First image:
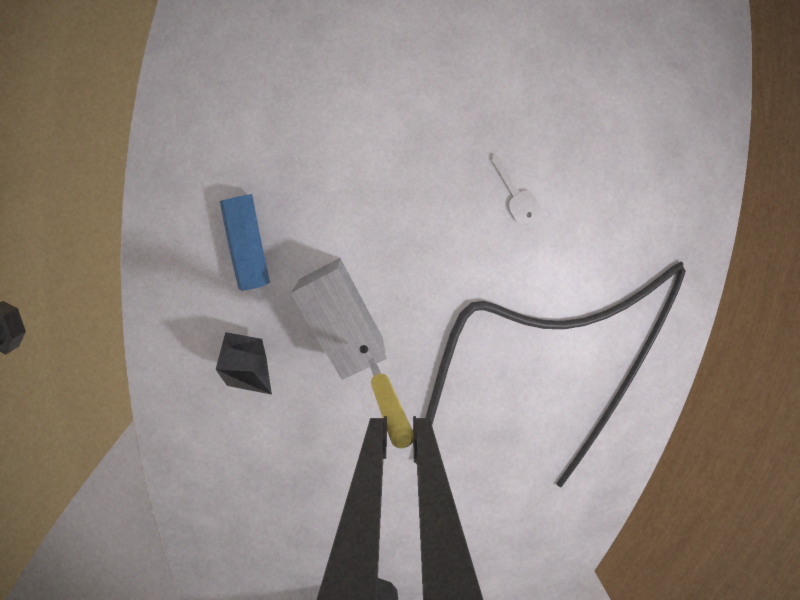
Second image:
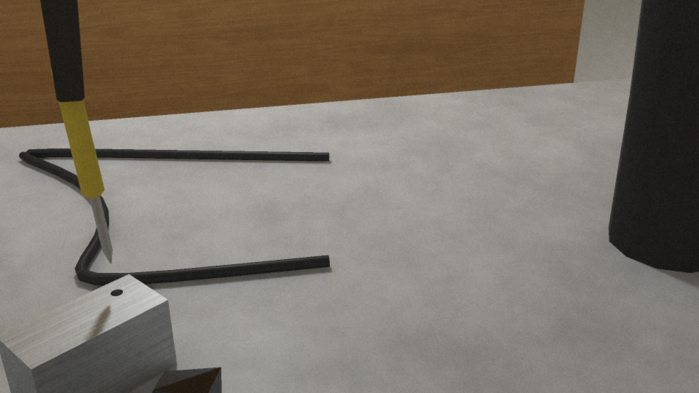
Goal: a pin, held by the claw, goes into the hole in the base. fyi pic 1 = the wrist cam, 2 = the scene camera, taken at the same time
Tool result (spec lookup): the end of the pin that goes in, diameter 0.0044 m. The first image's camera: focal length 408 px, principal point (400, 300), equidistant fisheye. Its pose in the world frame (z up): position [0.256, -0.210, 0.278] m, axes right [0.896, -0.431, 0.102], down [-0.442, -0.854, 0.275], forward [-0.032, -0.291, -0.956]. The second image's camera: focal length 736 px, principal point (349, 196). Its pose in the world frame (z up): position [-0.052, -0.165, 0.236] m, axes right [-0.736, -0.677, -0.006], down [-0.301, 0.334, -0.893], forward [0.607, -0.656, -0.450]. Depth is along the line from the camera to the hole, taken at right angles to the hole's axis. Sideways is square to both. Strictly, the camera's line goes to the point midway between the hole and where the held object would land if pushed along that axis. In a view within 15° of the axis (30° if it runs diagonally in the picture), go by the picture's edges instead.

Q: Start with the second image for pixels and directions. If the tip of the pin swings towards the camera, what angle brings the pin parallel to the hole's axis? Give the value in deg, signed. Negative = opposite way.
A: -6
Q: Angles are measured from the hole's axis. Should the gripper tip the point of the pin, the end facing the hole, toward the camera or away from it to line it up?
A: Away from it
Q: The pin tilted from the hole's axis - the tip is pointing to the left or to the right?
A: Right
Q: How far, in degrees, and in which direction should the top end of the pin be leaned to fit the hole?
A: 3° to the right
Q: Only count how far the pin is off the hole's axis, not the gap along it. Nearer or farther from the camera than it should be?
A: farther
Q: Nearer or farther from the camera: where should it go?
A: nearer
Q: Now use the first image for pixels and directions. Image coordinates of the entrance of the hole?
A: (363, 349)
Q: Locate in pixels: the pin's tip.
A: (370, 357)
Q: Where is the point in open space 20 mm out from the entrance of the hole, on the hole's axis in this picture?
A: (364, 363)
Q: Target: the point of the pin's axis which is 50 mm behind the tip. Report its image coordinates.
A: (385, 395)
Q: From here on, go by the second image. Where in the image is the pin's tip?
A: (110, 263)
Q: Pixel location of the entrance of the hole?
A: (116, 292)
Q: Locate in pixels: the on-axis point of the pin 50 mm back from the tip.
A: (85, 158)
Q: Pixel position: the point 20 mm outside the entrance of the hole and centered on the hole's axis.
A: (110, 254)
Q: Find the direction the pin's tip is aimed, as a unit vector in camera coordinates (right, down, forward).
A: [0.09, 0.92, 0.38]
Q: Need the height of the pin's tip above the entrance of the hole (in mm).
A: 13.5 mm
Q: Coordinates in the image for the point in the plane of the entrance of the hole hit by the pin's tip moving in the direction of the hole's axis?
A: (115, 288)
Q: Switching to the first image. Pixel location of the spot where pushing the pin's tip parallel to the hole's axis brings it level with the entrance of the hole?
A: (369, 348)
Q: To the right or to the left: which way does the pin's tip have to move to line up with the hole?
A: Left
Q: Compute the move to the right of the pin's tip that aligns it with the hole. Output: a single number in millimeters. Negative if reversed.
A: -3.6
